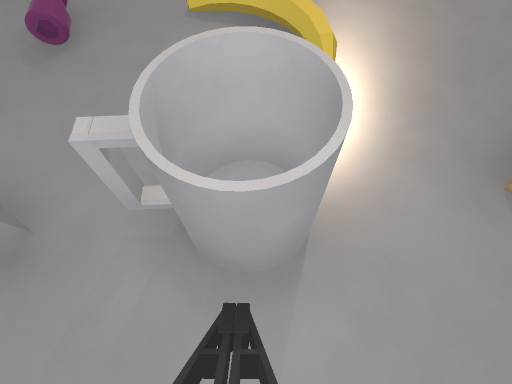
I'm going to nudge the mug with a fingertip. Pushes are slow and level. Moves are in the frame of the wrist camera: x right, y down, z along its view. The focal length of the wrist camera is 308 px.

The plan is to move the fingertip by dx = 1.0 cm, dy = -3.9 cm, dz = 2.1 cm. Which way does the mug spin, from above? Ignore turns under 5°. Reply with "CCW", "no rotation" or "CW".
CCW
